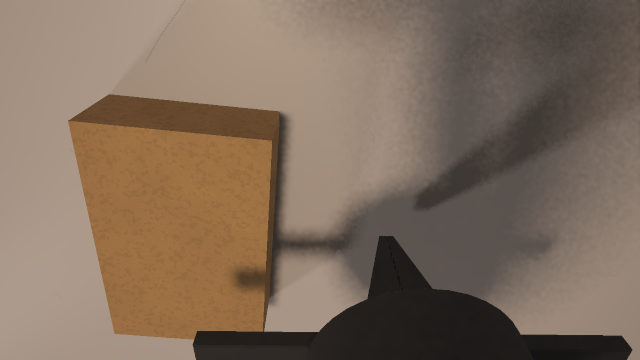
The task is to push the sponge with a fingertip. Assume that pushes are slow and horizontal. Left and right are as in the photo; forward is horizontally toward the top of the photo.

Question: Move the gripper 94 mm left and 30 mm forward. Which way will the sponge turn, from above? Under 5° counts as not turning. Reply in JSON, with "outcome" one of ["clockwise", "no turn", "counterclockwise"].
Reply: {"outcome": "counterclockwise"}
